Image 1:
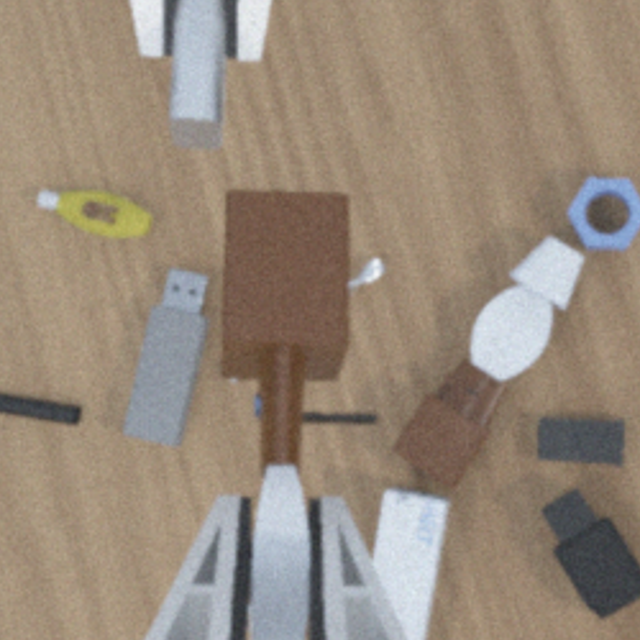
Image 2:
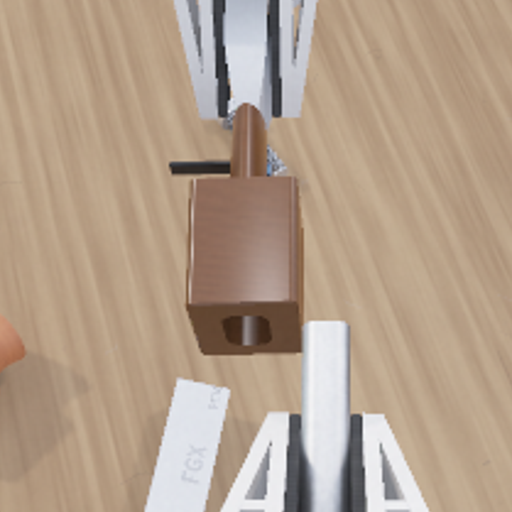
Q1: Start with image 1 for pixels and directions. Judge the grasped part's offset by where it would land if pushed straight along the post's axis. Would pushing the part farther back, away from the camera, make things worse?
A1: Yes

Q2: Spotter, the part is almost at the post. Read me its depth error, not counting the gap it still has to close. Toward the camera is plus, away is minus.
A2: -12.2 mm

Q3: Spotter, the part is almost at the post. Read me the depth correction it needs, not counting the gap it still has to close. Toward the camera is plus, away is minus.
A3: +12.2 mm

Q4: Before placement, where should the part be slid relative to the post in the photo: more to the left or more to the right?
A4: It should be slid more to the left.

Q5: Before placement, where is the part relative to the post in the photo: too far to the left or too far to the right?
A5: It's too far to the right.

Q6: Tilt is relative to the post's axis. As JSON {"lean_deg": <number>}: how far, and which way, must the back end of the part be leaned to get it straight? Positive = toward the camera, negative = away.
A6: {"lean_deg": -3.2}
